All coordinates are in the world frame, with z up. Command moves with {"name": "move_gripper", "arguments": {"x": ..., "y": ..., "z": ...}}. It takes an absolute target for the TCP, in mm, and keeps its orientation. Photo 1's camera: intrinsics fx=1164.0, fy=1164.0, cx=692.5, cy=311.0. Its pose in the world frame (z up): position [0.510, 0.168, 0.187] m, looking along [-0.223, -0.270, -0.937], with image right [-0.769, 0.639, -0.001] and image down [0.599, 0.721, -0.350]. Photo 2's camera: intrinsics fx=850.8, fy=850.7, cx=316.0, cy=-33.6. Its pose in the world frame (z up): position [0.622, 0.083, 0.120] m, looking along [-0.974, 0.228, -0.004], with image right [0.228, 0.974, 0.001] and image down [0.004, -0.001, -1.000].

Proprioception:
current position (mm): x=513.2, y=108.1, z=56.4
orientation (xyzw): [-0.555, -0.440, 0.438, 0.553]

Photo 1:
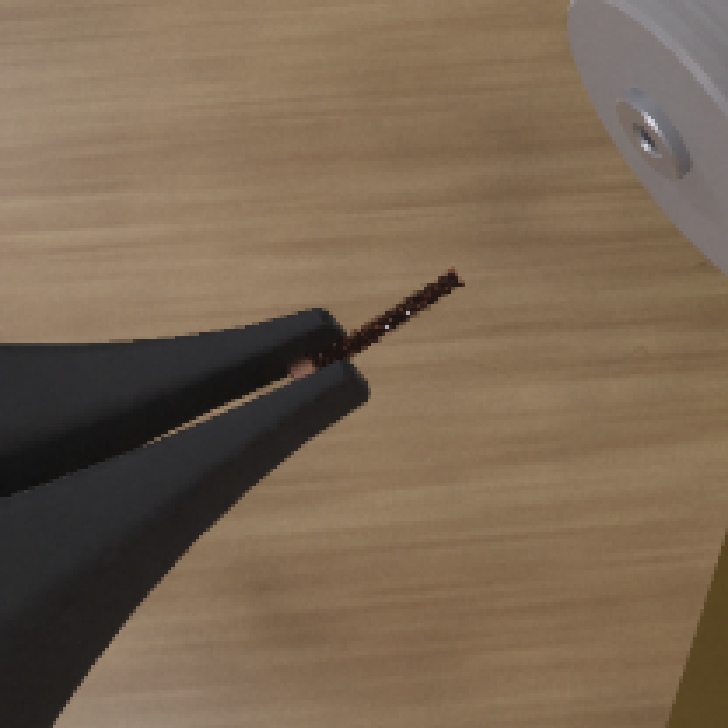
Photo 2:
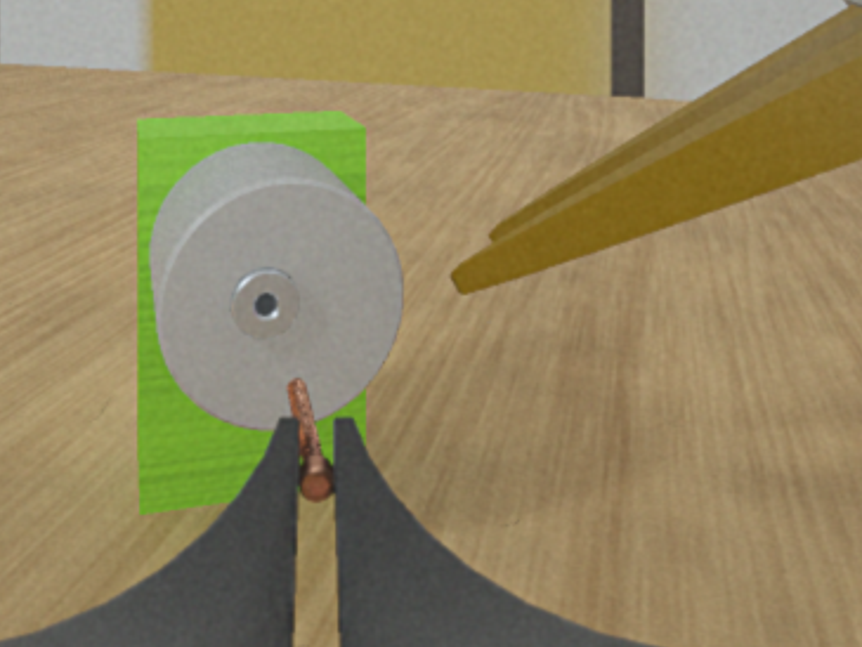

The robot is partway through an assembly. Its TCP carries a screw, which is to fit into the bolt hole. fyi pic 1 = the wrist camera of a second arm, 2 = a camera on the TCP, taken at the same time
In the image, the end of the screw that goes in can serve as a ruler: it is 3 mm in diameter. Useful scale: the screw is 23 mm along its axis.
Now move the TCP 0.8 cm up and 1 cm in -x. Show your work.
Now at x=513.2, y=108.1, z=56.4
Move by x=-10.0, y=0.0, z=8.0
x: 513.2 - 10.0 = 503.2
y: 108.1 + 0.0 = 108.1
z: 56.4 + 8.0 = 64.4
Answer: {"name": "move_gripper", "arguments": {"x": 503.2, "y": 108.1, "z": 64.4}}
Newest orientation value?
[-0.555, -0.440, 0.438, 0.553]
